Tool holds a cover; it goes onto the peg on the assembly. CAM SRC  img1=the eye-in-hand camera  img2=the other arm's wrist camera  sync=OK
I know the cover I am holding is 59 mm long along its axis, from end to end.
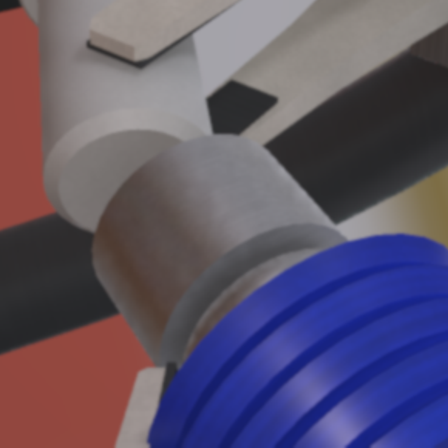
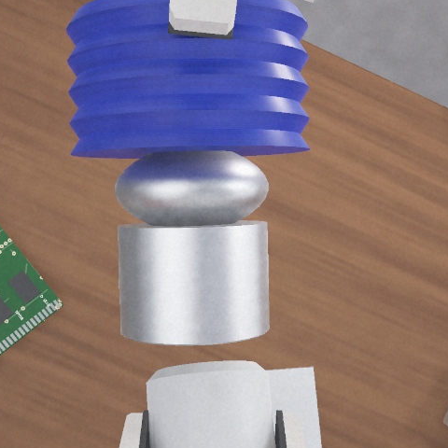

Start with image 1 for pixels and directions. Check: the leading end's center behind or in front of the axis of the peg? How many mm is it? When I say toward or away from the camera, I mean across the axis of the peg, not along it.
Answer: 2.1 mm behind

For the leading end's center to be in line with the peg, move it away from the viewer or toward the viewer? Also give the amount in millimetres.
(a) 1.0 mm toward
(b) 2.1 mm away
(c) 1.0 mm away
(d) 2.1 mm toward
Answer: d

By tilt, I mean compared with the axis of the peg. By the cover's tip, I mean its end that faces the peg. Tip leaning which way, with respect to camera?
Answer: Away from the camera.

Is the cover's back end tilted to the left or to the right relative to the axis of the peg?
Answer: Right

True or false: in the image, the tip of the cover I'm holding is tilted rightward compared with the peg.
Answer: False

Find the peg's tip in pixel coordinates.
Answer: (133, 184)

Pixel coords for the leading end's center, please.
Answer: (189, 220)

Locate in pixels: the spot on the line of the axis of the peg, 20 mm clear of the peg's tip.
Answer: (145, 293)

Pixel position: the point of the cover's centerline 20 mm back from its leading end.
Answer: (262, 315)

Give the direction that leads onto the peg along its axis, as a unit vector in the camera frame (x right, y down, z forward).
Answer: [-0.23, -0.60, 0.77]

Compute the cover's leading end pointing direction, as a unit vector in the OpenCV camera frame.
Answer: [-0.55, -0.50, 0.67]

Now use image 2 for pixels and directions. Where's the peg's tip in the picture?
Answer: (206, 368)

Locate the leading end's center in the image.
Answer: (195, 330)

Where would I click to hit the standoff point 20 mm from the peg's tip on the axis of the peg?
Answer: (198, 269)

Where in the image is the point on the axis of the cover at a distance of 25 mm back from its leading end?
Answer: (191, 198)

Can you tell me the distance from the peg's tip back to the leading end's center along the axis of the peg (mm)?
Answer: 6.5

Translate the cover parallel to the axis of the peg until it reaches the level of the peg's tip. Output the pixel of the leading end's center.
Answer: (197, 364)

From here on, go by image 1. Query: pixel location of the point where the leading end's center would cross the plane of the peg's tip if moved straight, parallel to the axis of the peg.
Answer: (184, 188)
